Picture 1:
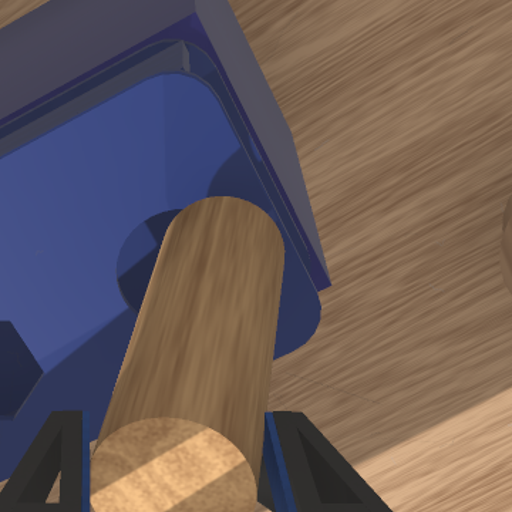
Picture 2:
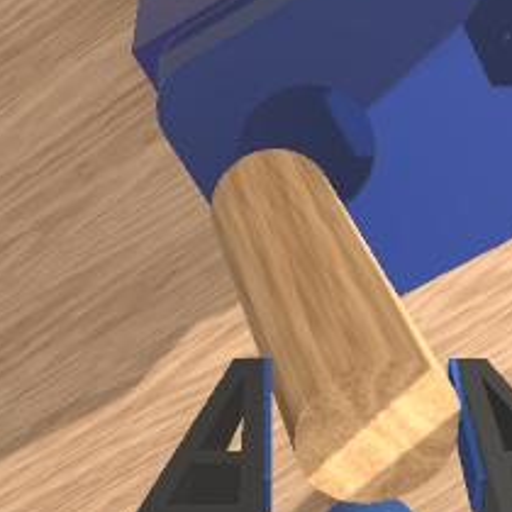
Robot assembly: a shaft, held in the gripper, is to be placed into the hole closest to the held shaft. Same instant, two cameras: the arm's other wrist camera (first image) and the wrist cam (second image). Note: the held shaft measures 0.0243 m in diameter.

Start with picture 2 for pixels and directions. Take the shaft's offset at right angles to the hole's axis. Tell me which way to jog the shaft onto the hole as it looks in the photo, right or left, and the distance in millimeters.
Right, 8.7 millimeters
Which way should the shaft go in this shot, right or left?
It should go right.
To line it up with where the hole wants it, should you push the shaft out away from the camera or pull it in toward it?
Pull in
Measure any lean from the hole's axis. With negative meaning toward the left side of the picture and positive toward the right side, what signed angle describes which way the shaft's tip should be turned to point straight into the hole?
+7.2°
